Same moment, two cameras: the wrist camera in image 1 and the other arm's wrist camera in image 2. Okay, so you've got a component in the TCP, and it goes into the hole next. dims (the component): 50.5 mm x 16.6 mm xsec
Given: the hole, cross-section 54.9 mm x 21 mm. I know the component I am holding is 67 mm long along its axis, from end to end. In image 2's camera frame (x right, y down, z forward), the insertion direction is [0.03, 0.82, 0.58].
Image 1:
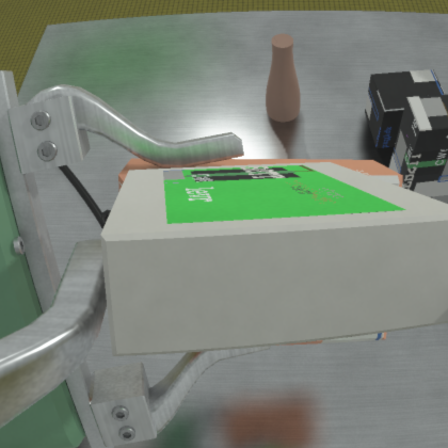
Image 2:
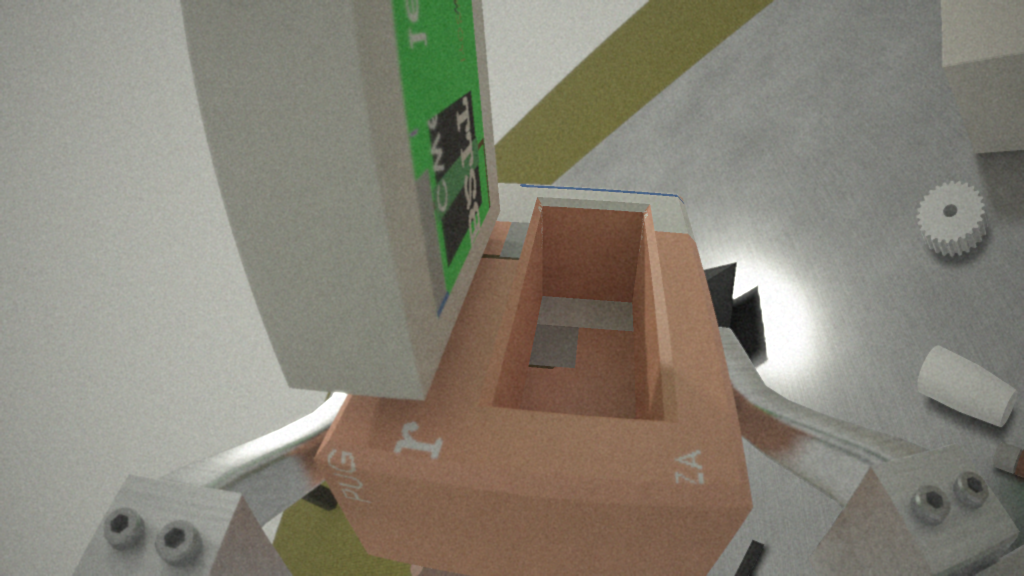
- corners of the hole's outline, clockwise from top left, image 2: x=542, y=200, x=644, y=206, x=666, y=413, x=490, y=399
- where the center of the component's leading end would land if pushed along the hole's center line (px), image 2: x=422, y=301
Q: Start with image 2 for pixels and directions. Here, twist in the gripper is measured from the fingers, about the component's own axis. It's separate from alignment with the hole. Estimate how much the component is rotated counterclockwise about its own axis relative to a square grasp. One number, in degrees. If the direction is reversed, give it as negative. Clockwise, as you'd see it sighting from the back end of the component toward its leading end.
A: 0
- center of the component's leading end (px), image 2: x=418, y=282
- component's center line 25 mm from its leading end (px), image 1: x=248, y=219
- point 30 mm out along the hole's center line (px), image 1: x=282, y=335
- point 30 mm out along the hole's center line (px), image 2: x=598, y=89
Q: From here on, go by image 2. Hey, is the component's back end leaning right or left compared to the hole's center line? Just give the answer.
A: left
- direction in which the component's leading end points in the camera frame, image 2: [0.07, 0.86, 0.51]
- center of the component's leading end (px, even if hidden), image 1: x=232, y=198
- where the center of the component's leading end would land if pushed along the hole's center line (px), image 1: x=231, y=195
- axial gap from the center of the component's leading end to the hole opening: 3.7 mm
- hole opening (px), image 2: x=589, y=277
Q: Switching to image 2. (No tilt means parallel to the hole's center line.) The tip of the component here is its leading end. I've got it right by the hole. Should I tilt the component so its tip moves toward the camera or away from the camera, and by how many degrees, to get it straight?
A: Tip away from the camera, 5°
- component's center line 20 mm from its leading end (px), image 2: x=396, y=150
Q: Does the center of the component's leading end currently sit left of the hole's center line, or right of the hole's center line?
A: left
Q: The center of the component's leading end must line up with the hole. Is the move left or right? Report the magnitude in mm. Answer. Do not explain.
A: 26.1 mm right
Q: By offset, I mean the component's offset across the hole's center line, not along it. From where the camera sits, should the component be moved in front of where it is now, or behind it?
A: behind
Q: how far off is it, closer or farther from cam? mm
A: closer, 4.8 mm
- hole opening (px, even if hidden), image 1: x=266, y=283
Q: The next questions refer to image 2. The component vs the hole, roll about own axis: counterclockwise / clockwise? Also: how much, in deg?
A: 2° counterclockwise
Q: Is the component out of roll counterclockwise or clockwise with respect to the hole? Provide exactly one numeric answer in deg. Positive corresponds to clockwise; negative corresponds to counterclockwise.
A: -2
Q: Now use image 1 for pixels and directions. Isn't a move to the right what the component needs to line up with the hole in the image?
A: Yes
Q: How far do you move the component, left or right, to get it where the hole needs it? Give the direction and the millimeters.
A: 2.1 mm right
